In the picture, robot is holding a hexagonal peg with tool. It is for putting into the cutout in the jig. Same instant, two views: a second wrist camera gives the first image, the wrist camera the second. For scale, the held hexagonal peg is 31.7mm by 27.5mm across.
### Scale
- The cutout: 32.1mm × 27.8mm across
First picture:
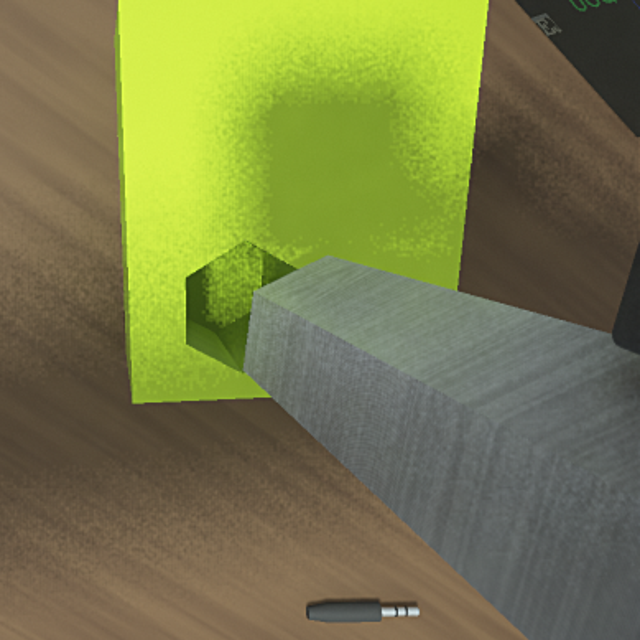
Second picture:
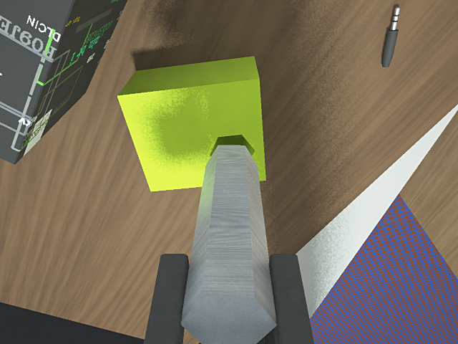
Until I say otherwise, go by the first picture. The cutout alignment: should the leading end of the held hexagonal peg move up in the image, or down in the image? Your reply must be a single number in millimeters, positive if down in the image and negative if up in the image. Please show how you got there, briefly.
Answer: Tip at [314, 335], cutout at [244, 308]
Gap along the axis ≈ 27.8 mm
Pushed straight in, it lands at [281, 308]
Its miss has a component of 0.2 px up in the image
Scale that way ≈ 4.18 px/mm
Offset = 0.2 / 4.18 = 0.0 mm
So: 0.0
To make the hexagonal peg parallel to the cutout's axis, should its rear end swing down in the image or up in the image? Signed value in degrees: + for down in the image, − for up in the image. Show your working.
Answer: Tip at [314, 335]
50 mm back along its center line: [454, 416]
If it were straight, that would be at [421, 420]
The difference has a component of 3.6 px up in the image
At about 7.15 px/mm, that's 3.6 / 7.15 = 0.5 mm
Its rear end leans asin(0.5 / 50) = 1° that way, so its tip points down in the image
So: 1
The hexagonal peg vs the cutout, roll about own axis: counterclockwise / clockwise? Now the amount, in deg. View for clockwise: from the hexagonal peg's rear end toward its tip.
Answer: 7 degrees clockwise
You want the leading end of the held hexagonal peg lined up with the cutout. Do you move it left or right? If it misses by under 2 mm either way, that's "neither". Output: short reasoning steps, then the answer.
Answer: Tip at [314, 335], cutout at [244, 308]
Gap along the axis ≈ 27.8 mm
Pushed straight in, it lands at [281, 308]
Its miss has a component of 36.8 px right
Scale that way ≈ 4.19 px/mm
Offset = 36.8 / 4.19 = 8.8 mm
So: left
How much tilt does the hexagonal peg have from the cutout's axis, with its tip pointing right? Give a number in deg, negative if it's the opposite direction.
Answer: -5
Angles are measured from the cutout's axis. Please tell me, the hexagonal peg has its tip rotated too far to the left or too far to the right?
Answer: Too far to the left.
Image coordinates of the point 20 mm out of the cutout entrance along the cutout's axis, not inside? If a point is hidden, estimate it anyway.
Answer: [262, 327]
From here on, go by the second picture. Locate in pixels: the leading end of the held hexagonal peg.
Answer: [231, 165]
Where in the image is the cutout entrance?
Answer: [232, 153]
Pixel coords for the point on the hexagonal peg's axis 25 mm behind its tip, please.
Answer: [231, 188]
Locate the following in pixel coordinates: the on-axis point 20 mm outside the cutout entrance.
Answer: [232, 169]
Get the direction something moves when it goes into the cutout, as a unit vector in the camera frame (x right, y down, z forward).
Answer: [0.00, -0.59, 0.81]
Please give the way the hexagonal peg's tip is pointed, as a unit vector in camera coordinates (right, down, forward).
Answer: [0.02, -0.52, 0.86]
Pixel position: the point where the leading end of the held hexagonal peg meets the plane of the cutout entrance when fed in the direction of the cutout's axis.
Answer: [231, 142]
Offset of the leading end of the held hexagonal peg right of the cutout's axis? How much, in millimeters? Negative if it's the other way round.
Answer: -0.6
